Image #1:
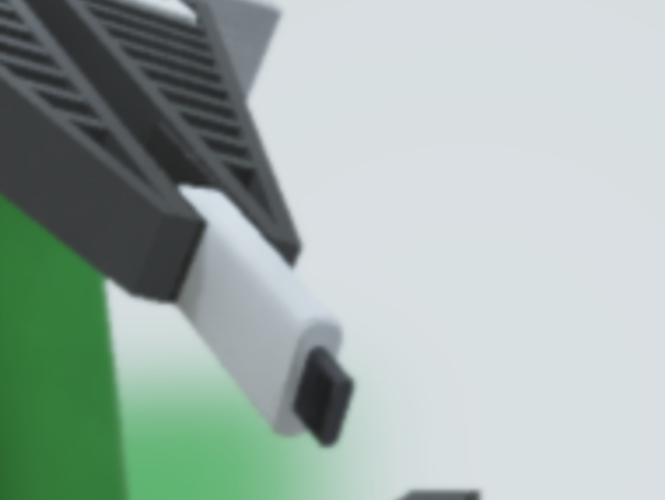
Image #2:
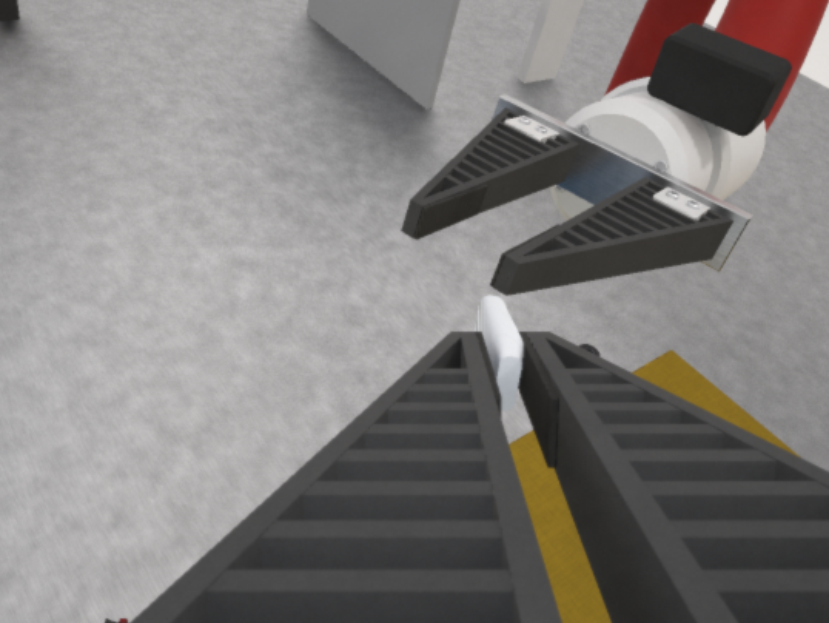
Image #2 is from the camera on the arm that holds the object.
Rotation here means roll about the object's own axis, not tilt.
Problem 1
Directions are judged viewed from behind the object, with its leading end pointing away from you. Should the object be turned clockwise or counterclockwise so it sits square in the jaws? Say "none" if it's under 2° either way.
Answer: Counterclockwise
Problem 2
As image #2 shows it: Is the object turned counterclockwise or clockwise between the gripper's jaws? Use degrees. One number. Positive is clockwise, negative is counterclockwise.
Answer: 8.3
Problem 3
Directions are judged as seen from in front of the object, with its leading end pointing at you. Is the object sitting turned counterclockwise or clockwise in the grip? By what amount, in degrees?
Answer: 8.3° counterclockwise
